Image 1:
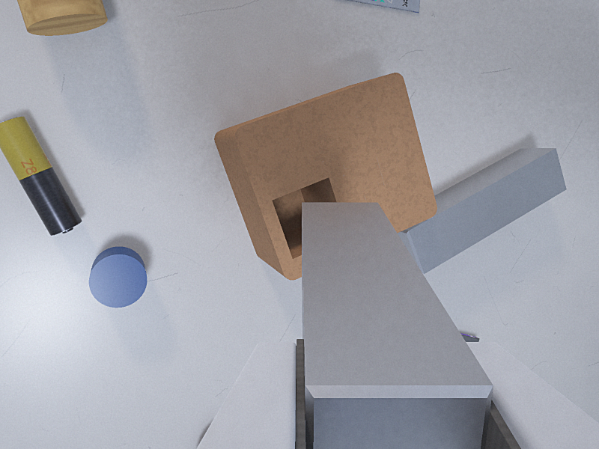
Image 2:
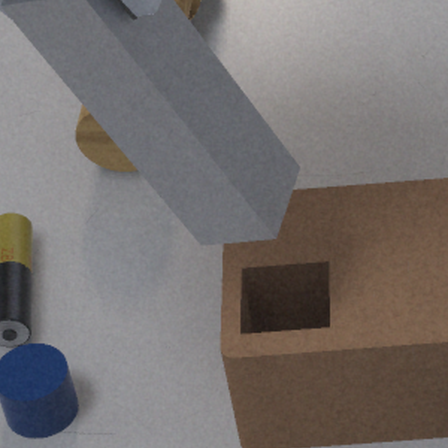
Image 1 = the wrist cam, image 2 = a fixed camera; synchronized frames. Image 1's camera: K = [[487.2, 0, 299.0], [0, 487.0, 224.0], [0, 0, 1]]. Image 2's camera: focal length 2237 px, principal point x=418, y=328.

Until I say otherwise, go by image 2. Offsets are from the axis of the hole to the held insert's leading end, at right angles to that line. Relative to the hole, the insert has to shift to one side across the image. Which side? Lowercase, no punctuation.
right
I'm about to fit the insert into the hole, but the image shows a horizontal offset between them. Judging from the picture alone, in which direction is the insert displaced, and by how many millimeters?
Left, 5.0 mm.
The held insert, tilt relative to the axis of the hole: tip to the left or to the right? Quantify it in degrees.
right, 22°
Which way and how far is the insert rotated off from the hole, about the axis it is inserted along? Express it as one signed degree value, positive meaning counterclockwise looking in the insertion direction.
-18°
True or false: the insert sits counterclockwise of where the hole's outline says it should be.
False.
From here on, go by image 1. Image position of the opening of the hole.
x=310, y=218
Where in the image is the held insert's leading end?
x=338, y=237
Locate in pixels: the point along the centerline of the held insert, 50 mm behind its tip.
x=353, y=297
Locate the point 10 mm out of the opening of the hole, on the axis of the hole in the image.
x=319, y=221
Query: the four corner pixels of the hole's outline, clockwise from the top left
x=271, y=200, x=328, y=177, x=347, y=234, x=292, y=259
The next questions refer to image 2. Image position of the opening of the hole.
x=285, y=297
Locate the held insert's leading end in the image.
x=252, y=209
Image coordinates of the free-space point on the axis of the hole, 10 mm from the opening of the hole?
x=281, y=275
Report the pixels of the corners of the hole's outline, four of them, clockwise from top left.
x=241, y=268, x=329, y=261, x=330, y=327, x=240, y=334
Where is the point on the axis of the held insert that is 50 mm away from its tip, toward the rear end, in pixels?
x=167, y=101
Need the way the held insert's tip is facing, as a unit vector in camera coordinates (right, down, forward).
[0.43, 0.57, 0.70]
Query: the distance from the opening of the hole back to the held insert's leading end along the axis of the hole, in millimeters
39.7 mm
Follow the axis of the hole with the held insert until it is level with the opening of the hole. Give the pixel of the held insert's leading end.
x=268, y=298
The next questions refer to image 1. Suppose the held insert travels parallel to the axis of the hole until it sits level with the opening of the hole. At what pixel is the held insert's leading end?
x=300, y=222
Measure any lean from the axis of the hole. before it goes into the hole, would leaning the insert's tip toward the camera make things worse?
no
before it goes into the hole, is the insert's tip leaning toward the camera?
no
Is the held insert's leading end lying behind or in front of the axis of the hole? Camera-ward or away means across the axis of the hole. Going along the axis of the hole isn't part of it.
in front
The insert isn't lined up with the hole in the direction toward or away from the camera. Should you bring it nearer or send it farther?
Farther
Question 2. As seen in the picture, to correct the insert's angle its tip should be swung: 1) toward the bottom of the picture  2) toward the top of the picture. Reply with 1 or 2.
1
